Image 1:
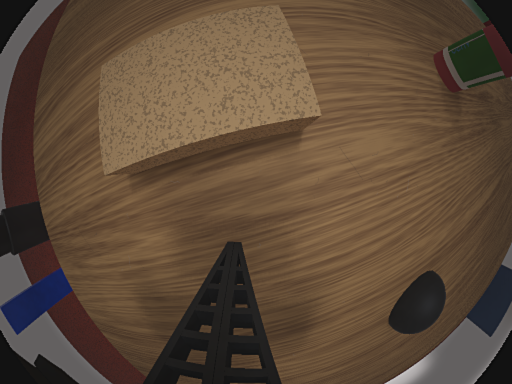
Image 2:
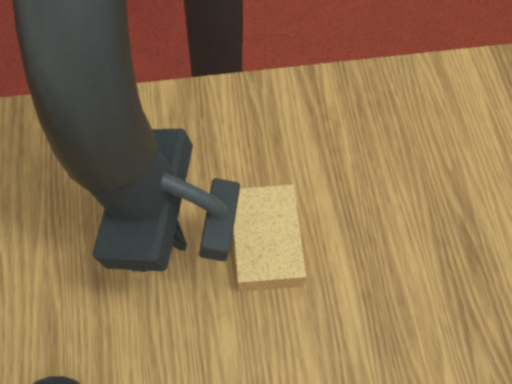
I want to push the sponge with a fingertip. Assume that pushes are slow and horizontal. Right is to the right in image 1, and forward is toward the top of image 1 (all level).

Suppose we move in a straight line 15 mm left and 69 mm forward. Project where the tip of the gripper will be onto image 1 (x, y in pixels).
(203, 111)

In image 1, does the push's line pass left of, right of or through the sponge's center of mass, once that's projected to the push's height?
Through it

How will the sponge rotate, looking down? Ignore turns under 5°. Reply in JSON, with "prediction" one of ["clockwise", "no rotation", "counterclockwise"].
{"prediction": "no rotation"}
